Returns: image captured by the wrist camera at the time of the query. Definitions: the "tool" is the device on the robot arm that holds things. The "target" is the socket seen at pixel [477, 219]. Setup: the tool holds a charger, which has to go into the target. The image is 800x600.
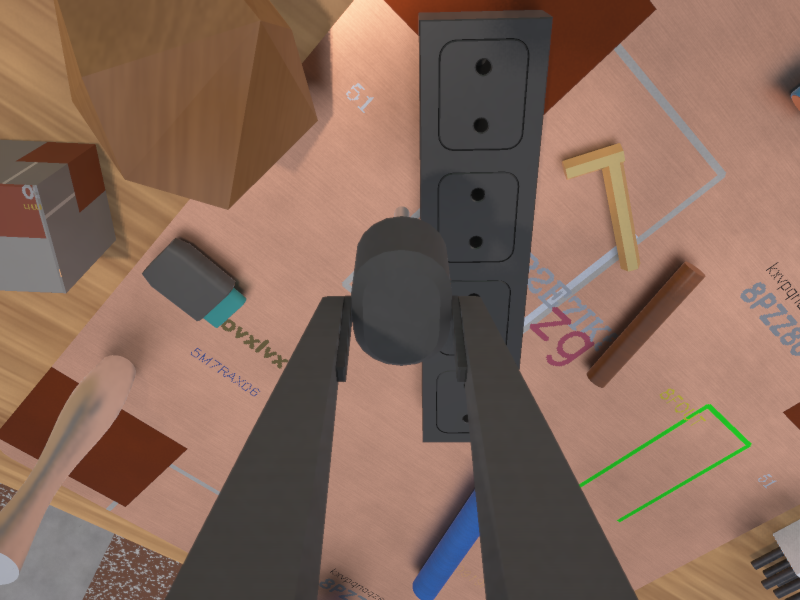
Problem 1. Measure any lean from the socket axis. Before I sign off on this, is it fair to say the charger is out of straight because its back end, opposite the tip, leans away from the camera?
Yes
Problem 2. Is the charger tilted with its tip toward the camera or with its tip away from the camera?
It's tilted 2° with its tip toward the camera.
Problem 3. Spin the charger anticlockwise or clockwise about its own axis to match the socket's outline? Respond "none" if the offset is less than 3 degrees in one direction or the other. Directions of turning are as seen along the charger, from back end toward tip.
none
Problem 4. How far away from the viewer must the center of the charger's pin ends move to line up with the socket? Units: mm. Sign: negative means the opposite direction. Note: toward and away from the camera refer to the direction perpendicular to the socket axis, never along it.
16.0
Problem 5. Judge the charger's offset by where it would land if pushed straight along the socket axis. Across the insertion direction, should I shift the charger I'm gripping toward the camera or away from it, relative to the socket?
I should shift it away from the camera.
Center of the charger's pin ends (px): (401, 241)
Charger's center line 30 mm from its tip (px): (401, 297)
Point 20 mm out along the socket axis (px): (482, 243)
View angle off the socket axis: 25 degrees
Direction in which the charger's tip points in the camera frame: [0.00, -0.54, 0.84]
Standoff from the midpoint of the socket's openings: 44.6 mm
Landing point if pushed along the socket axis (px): (403, 186)
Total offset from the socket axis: 29.9 mm
